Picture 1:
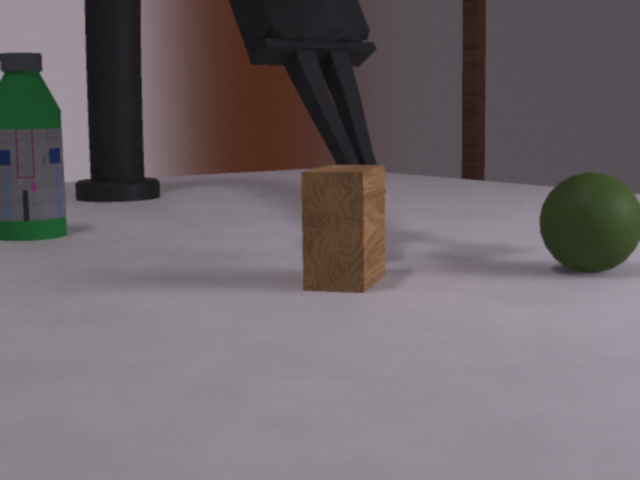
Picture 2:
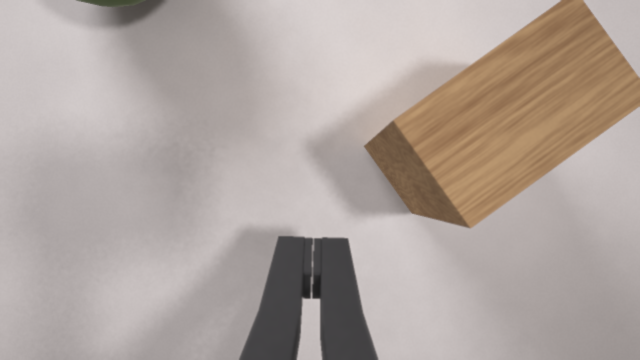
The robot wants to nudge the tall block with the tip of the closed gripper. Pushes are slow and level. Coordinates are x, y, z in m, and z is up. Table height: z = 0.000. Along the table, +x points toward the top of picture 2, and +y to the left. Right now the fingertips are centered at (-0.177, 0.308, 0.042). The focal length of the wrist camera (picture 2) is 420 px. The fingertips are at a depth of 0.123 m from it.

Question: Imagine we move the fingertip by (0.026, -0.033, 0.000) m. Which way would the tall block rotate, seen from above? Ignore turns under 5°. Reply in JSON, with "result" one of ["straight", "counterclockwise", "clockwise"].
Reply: {"result": "straight"}

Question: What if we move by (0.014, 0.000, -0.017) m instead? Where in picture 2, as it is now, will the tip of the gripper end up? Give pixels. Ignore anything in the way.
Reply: (313, 202)

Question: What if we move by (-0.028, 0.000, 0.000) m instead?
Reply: (312, 344)

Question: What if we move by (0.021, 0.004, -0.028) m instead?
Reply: (301, 181)

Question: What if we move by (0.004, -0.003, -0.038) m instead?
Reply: (321, 224)

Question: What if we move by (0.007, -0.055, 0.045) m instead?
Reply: (601, 247)
